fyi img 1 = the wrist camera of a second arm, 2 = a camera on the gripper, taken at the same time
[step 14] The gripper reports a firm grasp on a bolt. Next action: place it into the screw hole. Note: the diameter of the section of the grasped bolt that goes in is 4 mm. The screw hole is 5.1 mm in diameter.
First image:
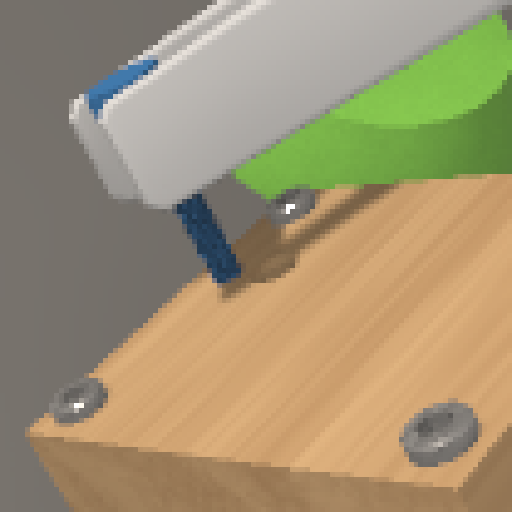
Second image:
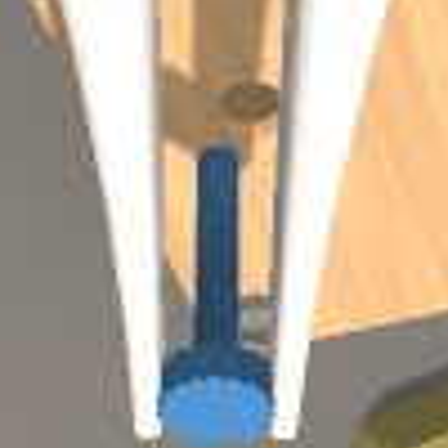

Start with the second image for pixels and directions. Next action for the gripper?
Swing the bolt's rear end 2° right, pivoting on its tip. Move the bolt 3.2 mm right and 4.7 mm to the near side. Then guide it straight in.
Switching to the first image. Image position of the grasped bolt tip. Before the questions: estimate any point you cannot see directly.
[229, 276]
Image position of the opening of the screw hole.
[275, 267]
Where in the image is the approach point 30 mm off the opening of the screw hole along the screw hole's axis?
[162, 49]
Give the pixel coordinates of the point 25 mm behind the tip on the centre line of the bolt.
[131, 98]
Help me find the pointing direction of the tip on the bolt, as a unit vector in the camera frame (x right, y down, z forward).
[0.48, 0.82, 0.31]
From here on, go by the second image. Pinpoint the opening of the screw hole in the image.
[252, 110]
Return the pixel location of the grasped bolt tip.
[218, 159]
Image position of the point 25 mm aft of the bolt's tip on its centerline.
[216, 384]
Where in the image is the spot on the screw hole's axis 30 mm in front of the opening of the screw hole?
[268, 385]
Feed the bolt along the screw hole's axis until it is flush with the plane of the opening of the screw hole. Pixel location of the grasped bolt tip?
[218, 149]
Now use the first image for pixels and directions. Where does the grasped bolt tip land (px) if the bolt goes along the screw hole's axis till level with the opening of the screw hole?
[233, 285]
